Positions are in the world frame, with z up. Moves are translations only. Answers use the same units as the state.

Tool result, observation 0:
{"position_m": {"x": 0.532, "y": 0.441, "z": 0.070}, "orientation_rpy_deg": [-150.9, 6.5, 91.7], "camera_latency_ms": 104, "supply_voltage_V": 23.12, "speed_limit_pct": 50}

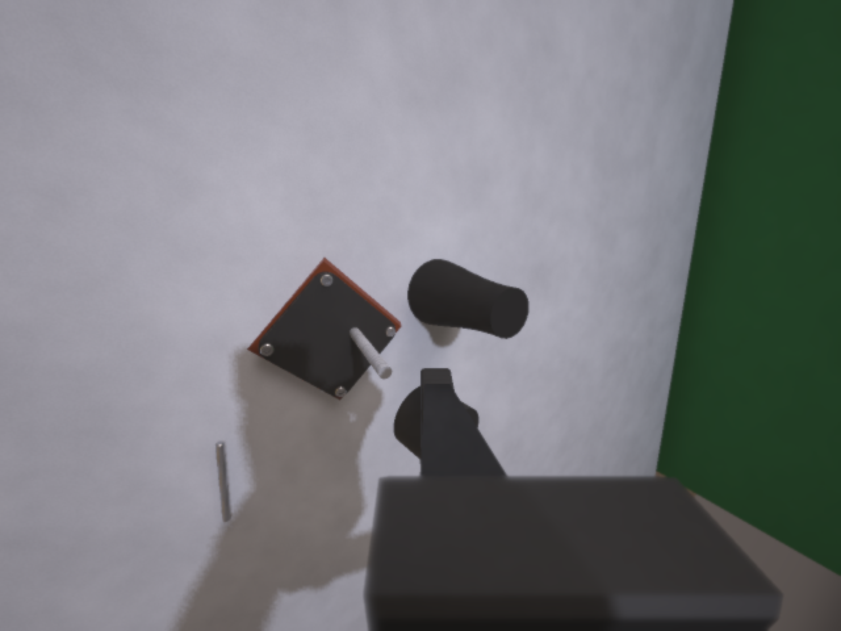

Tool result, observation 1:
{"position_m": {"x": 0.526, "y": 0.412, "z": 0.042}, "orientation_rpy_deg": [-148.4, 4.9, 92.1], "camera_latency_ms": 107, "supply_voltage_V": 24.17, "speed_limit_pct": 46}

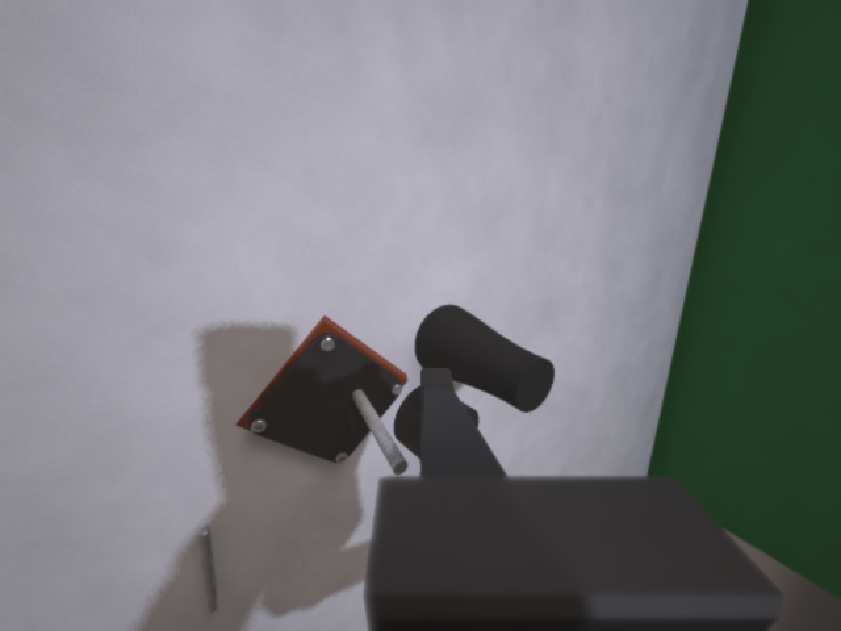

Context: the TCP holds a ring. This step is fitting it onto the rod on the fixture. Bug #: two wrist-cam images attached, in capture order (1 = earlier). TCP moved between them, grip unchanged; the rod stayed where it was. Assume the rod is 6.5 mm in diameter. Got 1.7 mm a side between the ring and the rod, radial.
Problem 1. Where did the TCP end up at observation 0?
{"x": 0.532, "y": 0.441, "z": 0.070}

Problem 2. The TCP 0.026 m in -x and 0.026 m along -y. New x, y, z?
{"x": 0.500, "y": 0.386, "z": 0.042}
